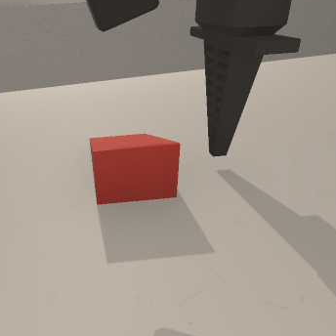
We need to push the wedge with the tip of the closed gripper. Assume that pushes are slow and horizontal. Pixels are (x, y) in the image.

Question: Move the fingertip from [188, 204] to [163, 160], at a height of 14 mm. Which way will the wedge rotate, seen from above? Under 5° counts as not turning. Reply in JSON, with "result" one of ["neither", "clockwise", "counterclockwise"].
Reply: {"result": "counterclockwise"}
